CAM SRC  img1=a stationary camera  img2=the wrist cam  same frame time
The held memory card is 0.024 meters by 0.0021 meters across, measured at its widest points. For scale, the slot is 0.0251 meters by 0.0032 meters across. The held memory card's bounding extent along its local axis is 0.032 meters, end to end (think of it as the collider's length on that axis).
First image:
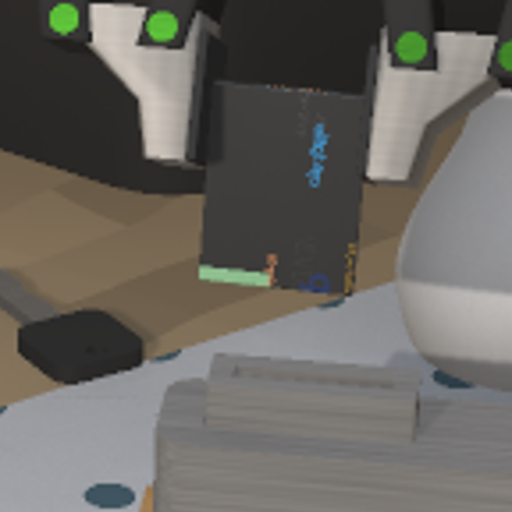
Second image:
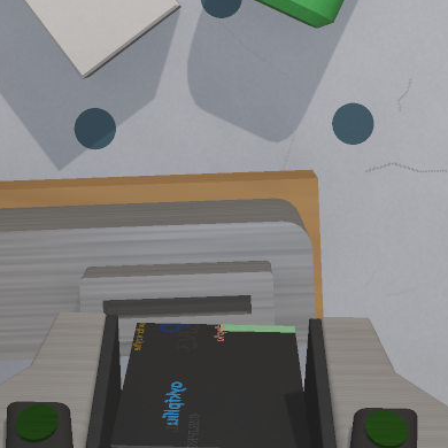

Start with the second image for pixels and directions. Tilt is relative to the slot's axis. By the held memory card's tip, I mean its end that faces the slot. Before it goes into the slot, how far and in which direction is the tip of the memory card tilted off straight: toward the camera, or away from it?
9.0° toward the camera

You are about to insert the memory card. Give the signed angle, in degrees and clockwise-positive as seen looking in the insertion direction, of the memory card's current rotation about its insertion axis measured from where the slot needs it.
+3.0°

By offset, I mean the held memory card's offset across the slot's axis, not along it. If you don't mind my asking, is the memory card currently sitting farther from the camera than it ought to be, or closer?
closer

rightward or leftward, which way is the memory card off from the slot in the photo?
rightward
